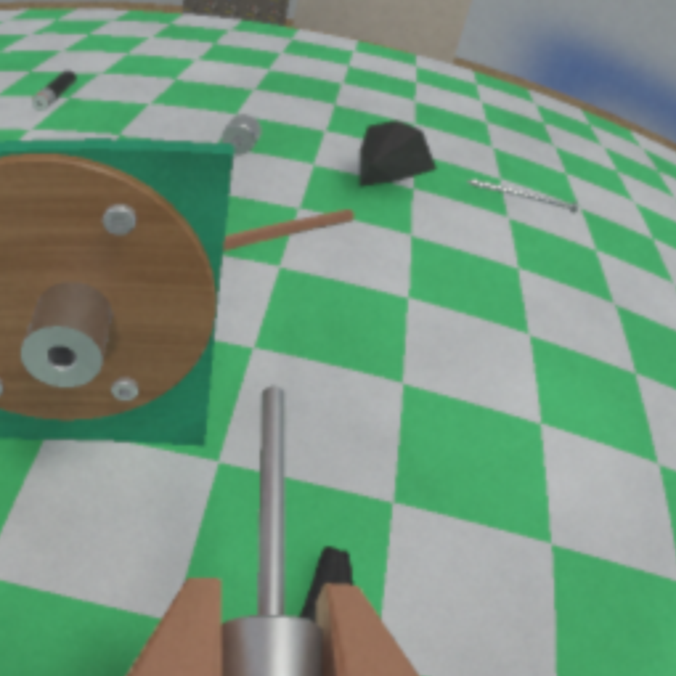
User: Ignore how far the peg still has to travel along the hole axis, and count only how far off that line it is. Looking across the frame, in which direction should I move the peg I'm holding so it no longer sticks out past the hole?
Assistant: To the left.
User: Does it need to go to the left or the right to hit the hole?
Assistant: left
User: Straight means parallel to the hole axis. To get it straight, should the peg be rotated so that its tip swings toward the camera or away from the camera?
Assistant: Away from the camera
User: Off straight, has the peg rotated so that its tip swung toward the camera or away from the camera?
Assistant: Toward the camera
